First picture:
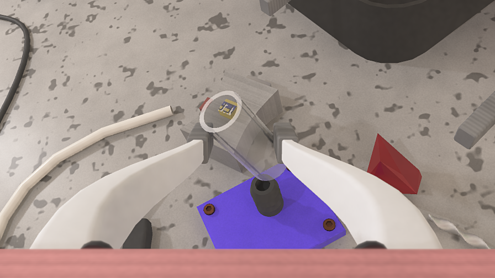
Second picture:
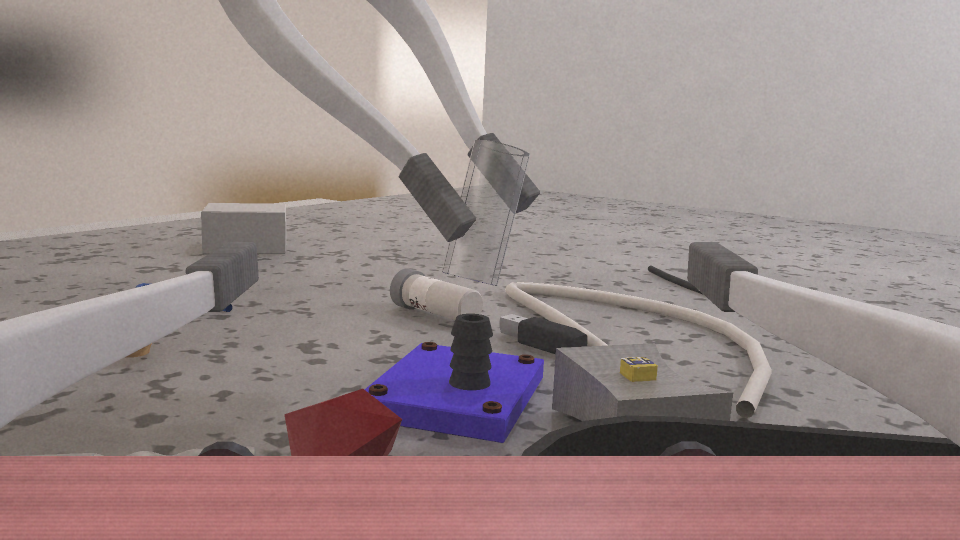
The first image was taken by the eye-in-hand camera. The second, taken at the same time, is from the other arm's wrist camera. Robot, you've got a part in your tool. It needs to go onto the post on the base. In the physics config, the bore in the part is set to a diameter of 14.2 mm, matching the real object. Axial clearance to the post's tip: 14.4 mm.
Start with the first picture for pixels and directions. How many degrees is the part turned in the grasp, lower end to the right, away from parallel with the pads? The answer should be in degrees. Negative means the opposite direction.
28

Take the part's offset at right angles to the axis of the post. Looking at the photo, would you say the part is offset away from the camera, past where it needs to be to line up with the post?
Yes

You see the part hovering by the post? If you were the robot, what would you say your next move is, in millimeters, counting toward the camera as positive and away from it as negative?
+1.4 mm

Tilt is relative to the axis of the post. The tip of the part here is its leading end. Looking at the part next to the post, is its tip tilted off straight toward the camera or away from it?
Its tip is tilted off toward the camera.

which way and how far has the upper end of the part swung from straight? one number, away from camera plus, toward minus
+5°

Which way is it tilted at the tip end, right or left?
right
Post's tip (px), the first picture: [262, 184]
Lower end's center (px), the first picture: [270, 162]
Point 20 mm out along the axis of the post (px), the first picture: [254, 163]
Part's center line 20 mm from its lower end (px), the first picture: [248, 140]
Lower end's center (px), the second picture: [469, 279]
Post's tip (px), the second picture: [472, 318]
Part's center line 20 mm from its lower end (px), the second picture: [484, 217]
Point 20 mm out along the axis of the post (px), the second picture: [475, 257]
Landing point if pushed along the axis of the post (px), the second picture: [467, 323]
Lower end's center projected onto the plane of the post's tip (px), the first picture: [274, 177]

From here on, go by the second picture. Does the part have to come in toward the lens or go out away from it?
out

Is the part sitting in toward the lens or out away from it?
in
